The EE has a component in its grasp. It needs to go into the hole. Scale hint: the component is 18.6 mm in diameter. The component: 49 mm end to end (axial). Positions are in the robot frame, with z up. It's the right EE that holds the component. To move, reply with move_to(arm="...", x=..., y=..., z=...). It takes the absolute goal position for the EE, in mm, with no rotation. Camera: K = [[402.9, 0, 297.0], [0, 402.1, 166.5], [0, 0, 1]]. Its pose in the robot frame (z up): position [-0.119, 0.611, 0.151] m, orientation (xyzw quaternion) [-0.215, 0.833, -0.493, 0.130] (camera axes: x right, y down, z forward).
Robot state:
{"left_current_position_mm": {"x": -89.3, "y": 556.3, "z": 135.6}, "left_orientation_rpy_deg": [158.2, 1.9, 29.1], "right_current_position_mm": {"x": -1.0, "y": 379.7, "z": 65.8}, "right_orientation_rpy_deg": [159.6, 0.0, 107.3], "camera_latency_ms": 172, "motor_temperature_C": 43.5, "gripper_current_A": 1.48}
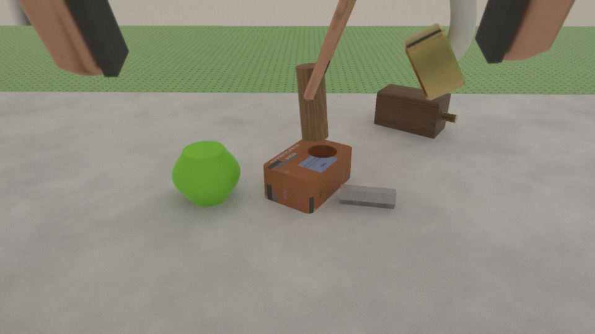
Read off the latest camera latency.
172 ms
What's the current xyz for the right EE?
{"x": -1.0, "y": 379.7, "z": 65.8}
